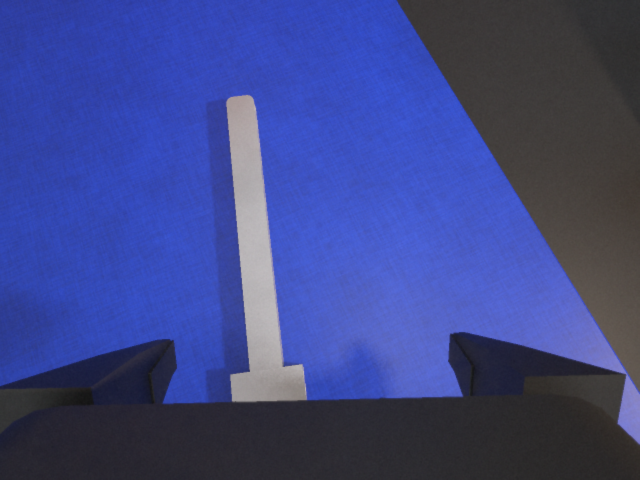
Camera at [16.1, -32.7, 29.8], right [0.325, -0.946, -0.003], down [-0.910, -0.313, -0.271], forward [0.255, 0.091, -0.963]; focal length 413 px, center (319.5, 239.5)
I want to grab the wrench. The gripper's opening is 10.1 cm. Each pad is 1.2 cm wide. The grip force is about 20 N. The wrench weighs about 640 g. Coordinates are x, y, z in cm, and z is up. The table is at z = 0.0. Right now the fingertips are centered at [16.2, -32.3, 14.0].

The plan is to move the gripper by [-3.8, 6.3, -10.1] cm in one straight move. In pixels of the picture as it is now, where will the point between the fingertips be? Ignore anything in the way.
[195, 380]

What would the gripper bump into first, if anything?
Nothing

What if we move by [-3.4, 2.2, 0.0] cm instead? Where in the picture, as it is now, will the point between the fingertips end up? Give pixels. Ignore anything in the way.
[221, 423]

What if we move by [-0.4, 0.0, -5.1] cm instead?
[311, 360]

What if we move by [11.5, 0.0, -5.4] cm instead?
[381, 153]

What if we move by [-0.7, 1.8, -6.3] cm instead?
[277, 353]

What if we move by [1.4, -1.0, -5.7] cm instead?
[343, 332]

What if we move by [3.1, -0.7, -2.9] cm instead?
[349, 290]

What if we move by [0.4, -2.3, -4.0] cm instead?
[363, 360]

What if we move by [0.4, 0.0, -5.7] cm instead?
[317, 343]
